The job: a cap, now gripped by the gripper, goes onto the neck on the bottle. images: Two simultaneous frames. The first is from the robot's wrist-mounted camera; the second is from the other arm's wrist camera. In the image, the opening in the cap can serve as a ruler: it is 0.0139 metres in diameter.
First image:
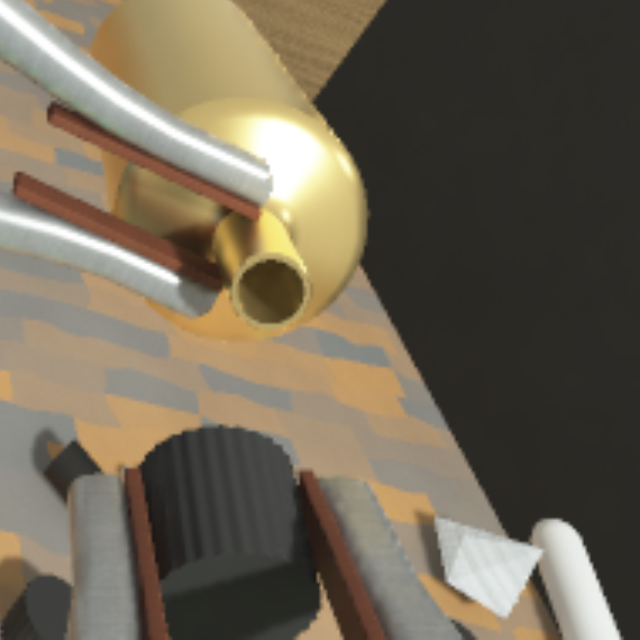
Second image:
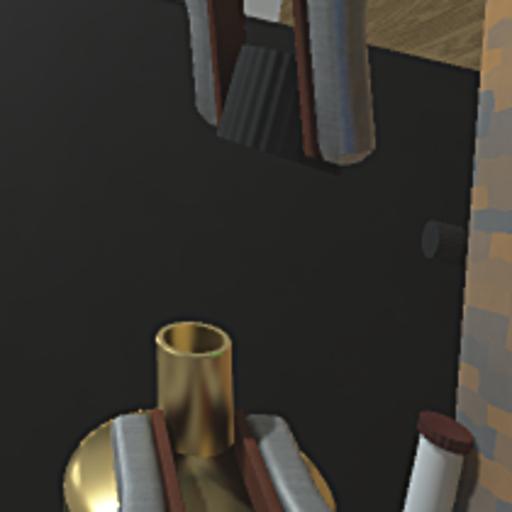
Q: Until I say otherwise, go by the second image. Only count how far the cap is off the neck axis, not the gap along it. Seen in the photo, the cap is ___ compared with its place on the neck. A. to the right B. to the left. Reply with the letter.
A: A
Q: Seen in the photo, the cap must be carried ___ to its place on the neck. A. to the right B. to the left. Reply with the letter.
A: B
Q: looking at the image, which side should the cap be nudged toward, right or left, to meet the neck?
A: left
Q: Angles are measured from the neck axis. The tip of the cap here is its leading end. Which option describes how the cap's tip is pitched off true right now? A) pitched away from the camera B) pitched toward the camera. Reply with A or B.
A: B
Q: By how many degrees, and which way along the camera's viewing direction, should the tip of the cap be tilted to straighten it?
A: 13° away from the camera
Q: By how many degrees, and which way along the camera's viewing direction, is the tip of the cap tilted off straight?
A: 13° toward the camera
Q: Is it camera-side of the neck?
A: Yes.
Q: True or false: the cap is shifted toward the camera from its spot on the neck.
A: True
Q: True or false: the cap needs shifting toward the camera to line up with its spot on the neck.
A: False
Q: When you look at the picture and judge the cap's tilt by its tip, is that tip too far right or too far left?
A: The tip is too far left.
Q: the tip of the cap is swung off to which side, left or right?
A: left
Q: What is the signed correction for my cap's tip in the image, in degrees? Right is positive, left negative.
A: 16°
